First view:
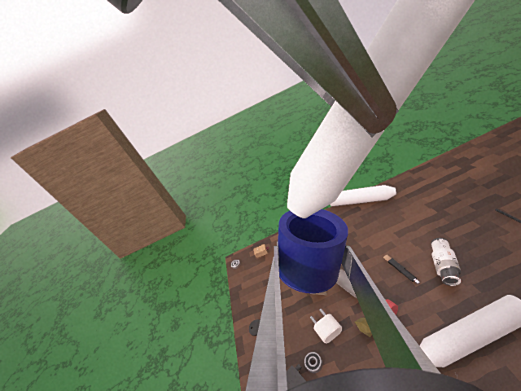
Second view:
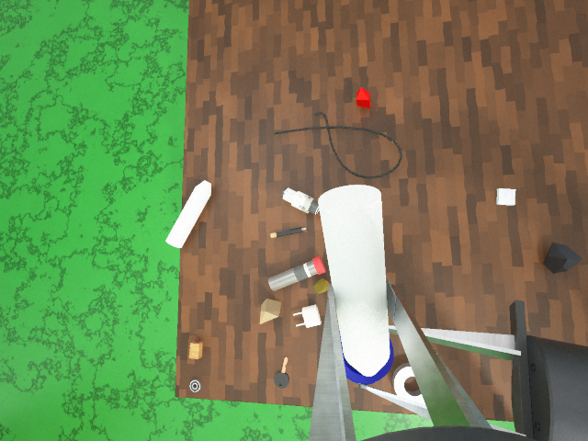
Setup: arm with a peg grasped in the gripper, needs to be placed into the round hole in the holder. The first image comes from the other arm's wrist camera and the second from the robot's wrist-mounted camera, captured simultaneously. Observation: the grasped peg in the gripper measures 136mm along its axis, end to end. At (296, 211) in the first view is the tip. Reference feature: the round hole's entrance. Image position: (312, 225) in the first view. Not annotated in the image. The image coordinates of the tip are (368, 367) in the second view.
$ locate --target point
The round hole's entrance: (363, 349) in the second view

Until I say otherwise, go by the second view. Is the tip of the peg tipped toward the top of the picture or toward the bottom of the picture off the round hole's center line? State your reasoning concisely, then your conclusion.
Tip at (368, 367)
50 mm back along its center line: (362, 318)
If it were straight, that would be at (371, 360)
The difference has a component of 44.5 px toward the top of the picture
At about 1.73 px/mm, that's 44.5 / 1.73 = 25.7 mm
Its back end leans asin(25.7 / 50) = 31° that way, so its tip points toward the bottom of the picture
So: Down
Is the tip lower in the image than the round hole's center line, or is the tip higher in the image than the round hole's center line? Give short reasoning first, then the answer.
Tip at (368, 367), round hole at (363, 349)
Gap along the axis ≈ 14.1 mm
Pushed straight in, it lands at (367, 369)
Its miss has a component of 19.2 px toward the bottom of the picture
Scale that way ≈ 1.41 px/mm
Offset = 19.2 / 1.41 = 13.6 mm
So: Lower
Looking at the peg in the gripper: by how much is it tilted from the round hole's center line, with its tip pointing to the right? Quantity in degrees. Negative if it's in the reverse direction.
2
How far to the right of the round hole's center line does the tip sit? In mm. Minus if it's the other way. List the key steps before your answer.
Tip at (368, 367), round hole at (363, 349)
Gap along the axis ≈ 14.1 mm
Pushed straight in, it lands at (367, 369)
Its miss has a component of 2.0 px to the right
Scale that way ≈ 1.3 px/mm
Offset = 2.0 / 1.3 = 1.5 mm
So: 1.5
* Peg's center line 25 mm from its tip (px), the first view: (318, 178)
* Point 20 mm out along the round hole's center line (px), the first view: (316, 199)
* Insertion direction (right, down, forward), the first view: [-0.01, 0.87, 0.50]
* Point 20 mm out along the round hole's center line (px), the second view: (363, 346)
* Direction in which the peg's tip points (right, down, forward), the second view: [0.18, 0.87, 0.46]
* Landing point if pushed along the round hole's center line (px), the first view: (294, 229)
